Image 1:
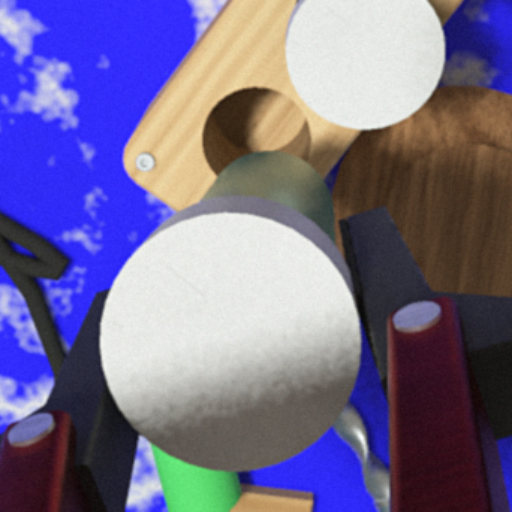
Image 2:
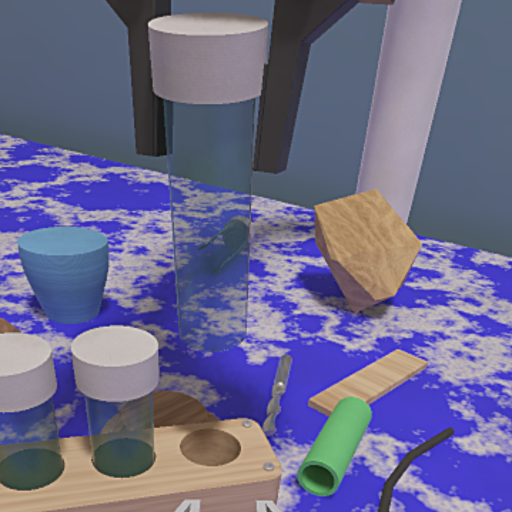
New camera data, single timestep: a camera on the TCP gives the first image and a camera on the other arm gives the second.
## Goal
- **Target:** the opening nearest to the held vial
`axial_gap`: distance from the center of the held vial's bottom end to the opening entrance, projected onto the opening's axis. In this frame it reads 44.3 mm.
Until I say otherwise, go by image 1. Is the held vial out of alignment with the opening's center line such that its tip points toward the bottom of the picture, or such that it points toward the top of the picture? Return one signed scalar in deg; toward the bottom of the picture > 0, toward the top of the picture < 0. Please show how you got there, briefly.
Tip at [269, 213]
50 mm back along its center line: [250, 276]
If it were straight, that would be at [266, 326]
The difference has a component of 49.1 px toward the top of the picture
At about 7.26 px/mm, that's 49.1 / 7.26 = 6.8 mm
Its back end leans asin(6.8 / 50) = 8° that way, so its tip points toward the bottom of the picture
Final answer: 8
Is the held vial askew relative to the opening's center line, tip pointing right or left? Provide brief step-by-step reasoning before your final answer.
Tip at [269, 213]
50 mm back along its center line: [250, 276]
If it were straight, that would be at [266, 326]
The difference has a component of 15.8 px left
At about 7.65 px/mm, that's 15.8 / 7.65 = 2.1 mm
Its back end leans asin(2.1 / 50) = 2° that way, so its tip points right
Final answer: Right
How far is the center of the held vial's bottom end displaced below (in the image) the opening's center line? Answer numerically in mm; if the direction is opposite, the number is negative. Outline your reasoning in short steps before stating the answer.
Tip at [269, 213], opening at [256, 140]
Gap along the axis ≈ 44.3 mm
Pushed straight in, it lands at [272, 152]
Its miss has a component of 11.6 px toward the bottom of the picture
Scale that way ≈ 4.55 px/mm
Offset = 11.6 / 4.55 = 2.5 mm
Final answer: 2.5
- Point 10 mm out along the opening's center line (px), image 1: [255, 151]
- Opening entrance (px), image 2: [210, 446]
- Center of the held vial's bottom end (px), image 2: [212, 334]
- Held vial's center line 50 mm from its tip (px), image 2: [210, 173]
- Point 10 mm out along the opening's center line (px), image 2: [211, 425]
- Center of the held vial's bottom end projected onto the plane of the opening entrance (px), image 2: [208, 440]
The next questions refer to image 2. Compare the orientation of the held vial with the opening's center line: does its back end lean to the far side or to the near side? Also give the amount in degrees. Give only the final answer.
Near side, 8°
